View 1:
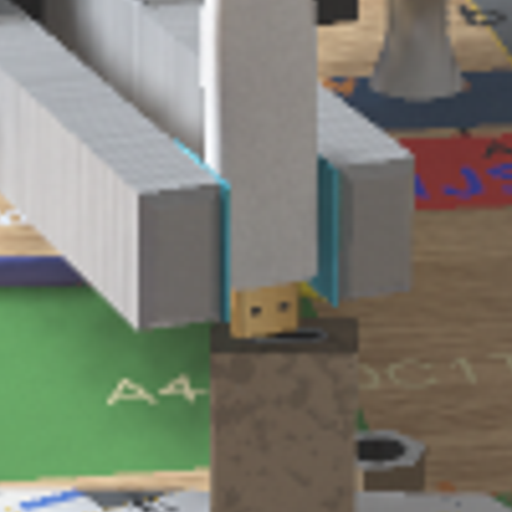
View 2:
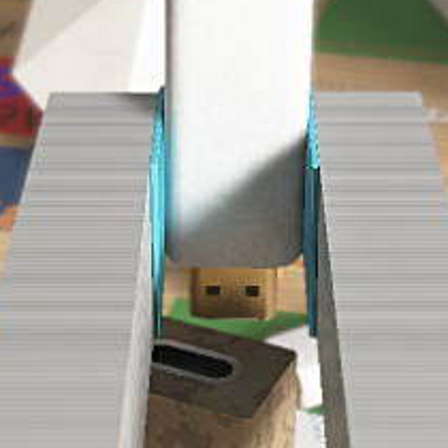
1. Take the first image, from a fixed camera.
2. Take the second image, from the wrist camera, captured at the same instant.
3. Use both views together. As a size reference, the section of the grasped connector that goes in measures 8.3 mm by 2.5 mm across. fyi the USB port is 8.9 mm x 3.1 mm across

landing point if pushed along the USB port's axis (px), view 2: [232, 337]
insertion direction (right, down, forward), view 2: [0.00, 0.95, 0.33]
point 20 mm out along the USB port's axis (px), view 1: [284, 176]
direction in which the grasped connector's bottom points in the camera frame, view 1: [0.00, 0.91, 0.41]
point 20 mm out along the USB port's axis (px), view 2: [187, 167]
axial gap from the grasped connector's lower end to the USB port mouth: 2.5 mm
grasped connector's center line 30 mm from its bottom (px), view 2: [237, 21]
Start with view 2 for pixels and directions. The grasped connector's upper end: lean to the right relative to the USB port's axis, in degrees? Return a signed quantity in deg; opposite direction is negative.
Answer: 1
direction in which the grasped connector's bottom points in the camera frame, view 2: [-0.02, 0.94, 0.35]
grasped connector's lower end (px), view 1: [265, 331]
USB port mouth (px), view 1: [284, 335]
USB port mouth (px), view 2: [188, 361]
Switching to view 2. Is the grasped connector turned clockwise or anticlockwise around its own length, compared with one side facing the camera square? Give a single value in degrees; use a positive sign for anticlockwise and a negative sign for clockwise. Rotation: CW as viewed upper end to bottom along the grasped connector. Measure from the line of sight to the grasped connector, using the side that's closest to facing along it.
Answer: 1
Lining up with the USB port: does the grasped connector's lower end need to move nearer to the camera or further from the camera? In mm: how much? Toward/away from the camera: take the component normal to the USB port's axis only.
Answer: nearer, 4.0 mm
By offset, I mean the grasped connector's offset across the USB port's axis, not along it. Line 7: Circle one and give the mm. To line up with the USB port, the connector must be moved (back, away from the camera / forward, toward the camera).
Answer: Forward, toward the camera, 4.0 mm
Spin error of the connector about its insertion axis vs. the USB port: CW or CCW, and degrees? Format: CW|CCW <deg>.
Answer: CCW 24
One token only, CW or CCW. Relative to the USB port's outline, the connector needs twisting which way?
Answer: CW
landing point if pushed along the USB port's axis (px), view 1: [265, 351]
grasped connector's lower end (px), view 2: [232, 313]
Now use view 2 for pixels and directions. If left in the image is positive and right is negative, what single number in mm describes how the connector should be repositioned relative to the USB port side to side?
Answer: +4.1 mm
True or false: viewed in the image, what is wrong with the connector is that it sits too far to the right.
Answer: True
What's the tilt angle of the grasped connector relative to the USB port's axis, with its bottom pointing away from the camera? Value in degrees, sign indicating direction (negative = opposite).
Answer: 1
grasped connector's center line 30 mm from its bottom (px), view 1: [260, 88]
